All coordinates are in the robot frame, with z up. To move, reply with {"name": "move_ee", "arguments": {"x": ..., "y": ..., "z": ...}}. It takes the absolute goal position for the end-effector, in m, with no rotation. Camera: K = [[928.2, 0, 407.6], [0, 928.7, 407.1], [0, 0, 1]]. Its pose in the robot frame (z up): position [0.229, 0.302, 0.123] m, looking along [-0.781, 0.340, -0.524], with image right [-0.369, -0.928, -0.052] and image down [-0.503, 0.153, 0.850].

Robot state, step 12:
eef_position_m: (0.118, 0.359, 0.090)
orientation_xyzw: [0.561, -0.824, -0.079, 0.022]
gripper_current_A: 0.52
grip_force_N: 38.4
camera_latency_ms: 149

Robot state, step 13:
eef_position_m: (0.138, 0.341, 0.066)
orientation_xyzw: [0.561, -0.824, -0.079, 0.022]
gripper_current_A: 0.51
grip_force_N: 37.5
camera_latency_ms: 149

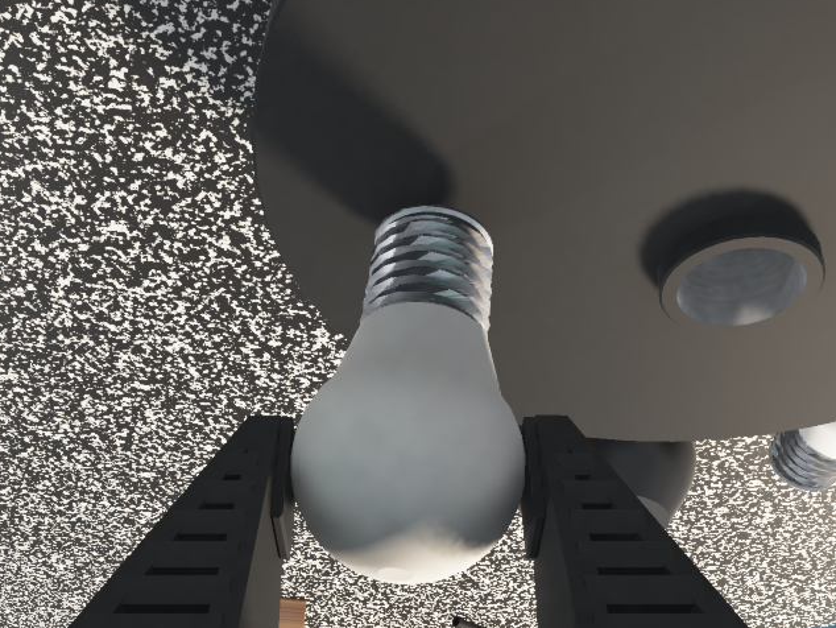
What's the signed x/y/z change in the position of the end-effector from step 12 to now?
(0.020, -0.018, -0.024)
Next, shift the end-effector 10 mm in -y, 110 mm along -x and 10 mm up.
{"name": "move_ee", "arguments": {"x": 0.028, "y": 0.331, "z": 0.076}}
